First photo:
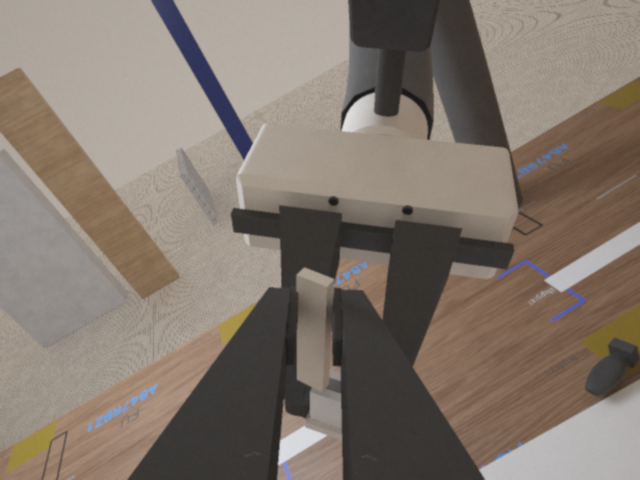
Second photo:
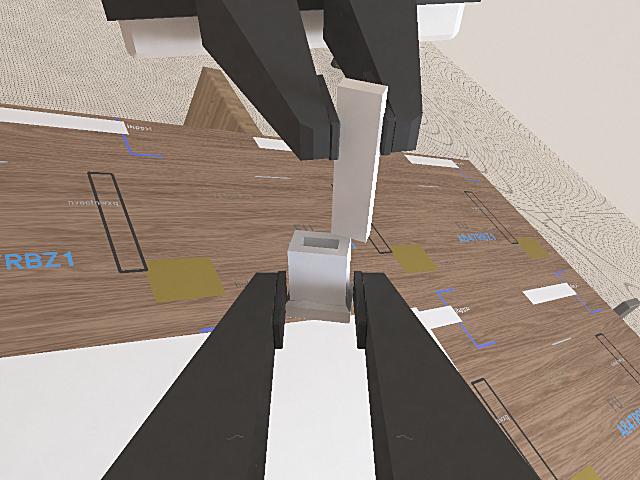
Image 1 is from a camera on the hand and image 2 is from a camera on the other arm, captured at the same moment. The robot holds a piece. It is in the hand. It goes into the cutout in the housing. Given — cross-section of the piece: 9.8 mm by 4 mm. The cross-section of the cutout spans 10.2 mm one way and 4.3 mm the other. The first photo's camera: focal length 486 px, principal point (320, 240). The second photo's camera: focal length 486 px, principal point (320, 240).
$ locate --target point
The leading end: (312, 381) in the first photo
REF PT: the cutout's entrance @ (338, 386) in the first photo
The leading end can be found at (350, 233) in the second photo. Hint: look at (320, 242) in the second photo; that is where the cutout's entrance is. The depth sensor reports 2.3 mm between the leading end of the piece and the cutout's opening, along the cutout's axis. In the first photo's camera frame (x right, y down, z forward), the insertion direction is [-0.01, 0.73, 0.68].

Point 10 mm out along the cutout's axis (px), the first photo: (339, 369)
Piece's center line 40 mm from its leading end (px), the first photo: (315, 285)
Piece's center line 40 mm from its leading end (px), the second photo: (361, 98)
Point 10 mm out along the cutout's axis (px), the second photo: (320, 211)
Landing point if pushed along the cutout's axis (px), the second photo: (350, 239)
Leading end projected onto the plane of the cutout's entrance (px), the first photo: (312, 385)
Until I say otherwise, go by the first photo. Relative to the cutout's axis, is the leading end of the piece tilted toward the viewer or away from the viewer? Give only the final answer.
Toward
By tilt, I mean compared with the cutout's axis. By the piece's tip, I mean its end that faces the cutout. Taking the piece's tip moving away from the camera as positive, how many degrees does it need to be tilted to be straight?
10°
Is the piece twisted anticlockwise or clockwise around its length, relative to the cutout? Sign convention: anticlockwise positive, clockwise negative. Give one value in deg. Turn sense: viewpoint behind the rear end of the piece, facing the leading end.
-12
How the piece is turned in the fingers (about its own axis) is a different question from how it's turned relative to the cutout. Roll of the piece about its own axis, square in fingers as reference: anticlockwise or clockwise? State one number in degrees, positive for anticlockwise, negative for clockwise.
-31
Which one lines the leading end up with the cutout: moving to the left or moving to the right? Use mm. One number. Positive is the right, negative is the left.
8
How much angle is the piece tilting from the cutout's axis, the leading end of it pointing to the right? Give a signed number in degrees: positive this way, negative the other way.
0
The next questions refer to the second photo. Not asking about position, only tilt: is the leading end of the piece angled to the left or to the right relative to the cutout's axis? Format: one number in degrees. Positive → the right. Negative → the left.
-1
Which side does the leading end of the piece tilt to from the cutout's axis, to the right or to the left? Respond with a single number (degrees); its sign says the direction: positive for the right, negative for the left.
-1
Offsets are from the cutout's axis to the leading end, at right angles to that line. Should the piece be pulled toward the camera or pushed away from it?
pulled
